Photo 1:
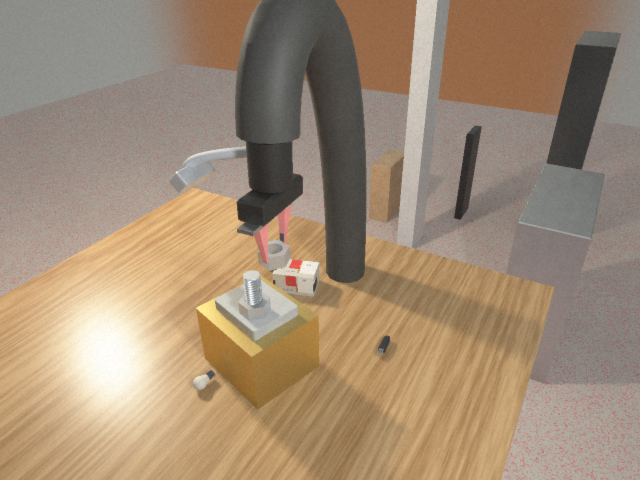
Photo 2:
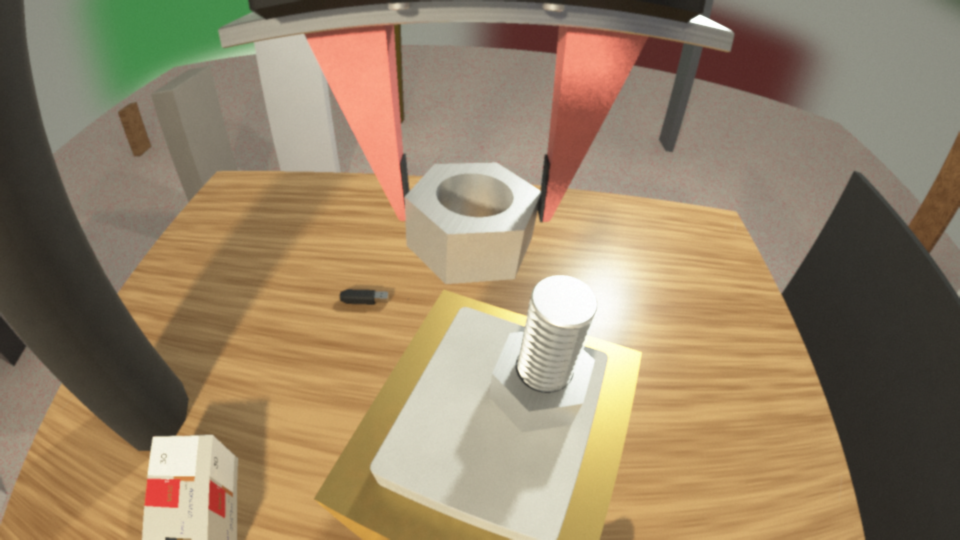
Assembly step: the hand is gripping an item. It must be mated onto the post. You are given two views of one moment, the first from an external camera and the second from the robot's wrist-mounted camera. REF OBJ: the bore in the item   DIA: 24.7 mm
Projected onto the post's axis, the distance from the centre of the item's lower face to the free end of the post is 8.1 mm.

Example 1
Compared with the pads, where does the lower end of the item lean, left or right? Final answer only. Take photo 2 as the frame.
left
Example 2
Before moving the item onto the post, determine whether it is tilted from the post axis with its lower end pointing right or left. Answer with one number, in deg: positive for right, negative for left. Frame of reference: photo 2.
-2
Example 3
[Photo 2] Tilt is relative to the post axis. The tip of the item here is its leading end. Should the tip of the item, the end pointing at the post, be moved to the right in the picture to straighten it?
Yes
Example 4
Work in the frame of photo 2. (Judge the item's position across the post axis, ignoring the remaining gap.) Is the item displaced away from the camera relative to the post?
Yes
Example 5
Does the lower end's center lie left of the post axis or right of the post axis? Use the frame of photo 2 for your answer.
left
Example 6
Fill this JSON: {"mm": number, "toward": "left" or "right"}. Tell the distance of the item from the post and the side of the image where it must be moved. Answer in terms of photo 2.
{"mm": 34.8, "toward": "right"}
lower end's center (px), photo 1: (274, 260)
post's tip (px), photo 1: (251, 274)
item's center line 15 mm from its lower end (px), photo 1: (273, 251)
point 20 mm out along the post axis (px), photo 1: (250, 262)
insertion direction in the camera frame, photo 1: [0.01, 0.85, 0.53]
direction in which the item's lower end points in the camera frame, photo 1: [0.03, 0.83, 0.56]
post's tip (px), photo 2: (565, 298)
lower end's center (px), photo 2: (470, 242)
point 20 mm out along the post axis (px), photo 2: (577, 254)
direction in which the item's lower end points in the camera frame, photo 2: [-0.08, 0.71, 0.70]
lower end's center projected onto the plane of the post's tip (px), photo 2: (470, 259)
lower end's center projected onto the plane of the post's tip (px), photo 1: (275, 265)
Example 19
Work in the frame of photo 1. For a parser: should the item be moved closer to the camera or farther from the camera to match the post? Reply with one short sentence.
It should be moved closer to the camera.
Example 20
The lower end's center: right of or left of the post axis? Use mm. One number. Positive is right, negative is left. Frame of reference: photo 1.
32.7
